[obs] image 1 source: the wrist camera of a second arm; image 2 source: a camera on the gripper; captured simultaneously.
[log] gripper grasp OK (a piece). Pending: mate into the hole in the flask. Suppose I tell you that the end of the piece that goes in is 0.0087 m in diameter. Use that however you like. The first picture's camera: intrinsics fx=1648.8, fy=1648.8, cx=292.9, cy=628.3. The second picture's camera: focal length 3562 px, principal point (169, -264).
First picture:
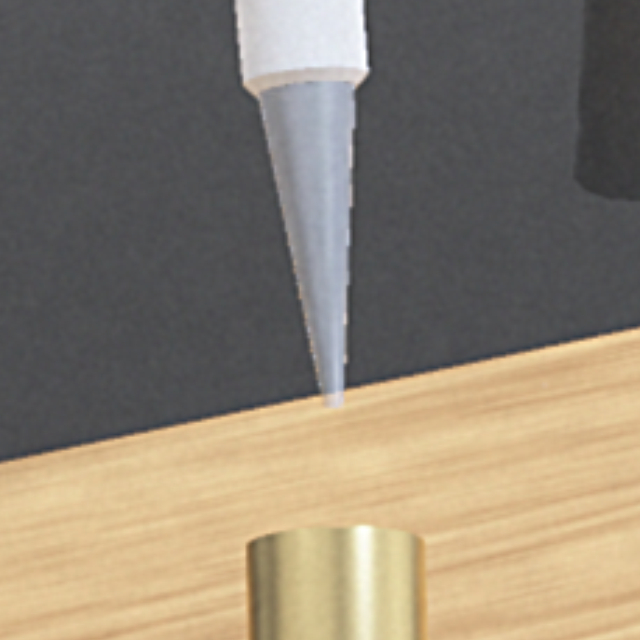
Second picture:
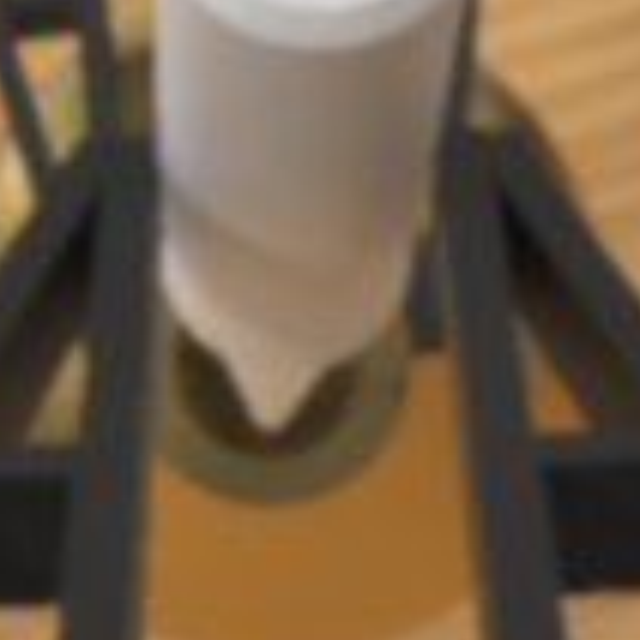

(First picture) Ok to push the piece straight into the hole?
No. Swing the piece's rear end 4° right and 18° to the far side, pivoting on its tip. Move the piece 0.002 m to the near side. Then guide it straight in.
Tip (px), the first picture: (333, 407)
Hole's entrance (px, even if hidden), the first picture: (335, 545)
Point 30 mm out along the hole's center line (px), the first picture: (330, 229)
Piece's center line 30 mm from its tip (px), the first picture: (304, 71)
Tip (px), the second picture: (270, 411)
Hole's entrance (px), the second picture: (268, 362)
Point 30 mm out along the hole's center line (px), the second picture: (263, 397)
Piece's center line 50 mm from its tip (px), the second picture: (298, 103)
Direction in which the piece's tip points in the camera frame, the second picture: [0.00, 0.42, 0.91]
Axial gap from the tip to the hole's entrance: 0.013 m
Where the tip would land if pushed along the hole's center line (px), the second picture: (272, 395)
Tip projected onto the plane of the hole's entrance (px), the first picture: (335, 549)
